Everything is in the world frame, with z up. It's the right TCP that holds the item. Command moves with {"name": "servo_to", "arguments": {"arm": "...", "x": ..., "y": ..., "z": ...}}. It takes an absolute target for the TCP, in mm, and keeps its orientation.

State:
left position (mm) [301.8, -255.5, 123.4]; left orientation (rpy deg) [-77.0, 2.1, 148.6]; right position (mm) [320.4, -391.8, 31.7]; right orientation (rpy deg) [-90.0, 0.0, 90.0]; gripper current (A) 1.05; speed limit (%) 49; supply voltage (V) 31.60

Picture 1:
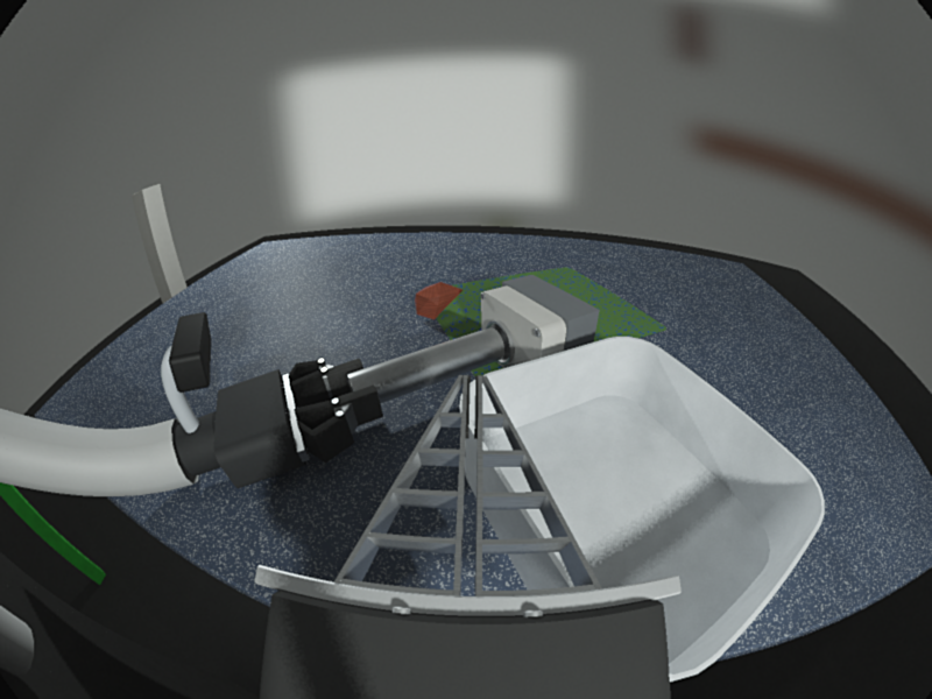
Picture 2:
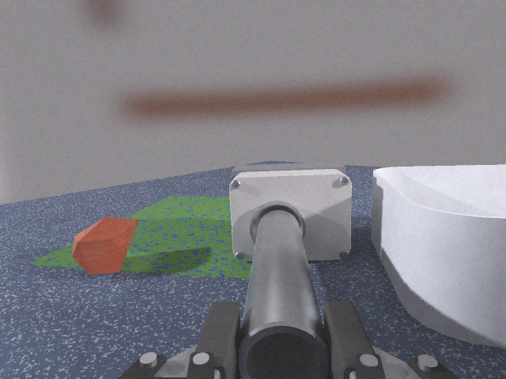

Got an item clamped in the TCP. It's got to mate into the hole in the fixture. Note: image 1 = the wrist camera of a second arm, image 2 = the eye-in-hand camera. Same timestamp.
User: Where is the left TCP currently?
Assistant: [301.8, -255.5, 123.4]
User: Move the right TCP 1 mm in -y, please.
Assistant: {"name": "servo_to", "arguments": {"arm": "right", "x": 320.4, "y": -392.8, "z": 31.7}}
